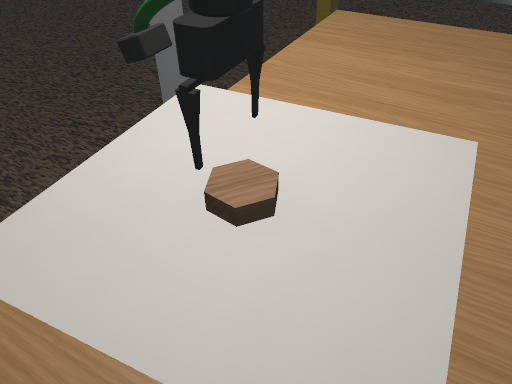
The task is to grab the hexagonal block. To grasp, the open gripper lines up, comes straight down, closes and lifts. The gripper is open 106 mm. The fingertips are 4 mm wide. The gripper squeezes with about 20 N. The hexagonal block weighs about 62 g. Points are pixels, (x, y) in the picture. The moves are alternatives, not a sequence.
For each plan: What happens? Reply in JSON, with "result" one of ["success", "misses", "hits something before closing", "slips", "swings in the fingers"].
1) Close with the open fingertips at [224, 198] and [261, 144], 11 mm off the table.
{"result": "hits something before closing"}
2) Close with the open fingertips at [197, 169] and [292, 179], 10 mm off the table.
{"result": "slips"}
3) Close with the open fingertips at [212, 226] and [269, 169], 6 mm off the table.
{"result": "success"}
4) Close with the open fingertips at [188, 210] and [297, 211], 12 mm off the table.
{"result": "slips"}
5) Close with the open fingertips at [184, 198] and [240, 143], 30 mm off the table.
{"result": "misses"}
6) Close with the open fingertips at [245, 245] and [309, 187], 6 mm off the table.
{"result": "misses"}
